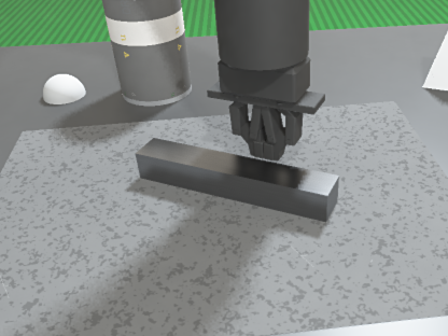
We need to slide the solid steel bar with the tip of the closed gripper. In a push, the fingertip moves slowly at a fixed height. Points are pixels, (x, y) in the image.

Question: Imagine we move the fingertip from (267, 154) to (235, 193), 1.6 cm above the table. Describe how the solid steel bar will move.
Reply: It slides, and turns clockwise by about 25° (seen from above).
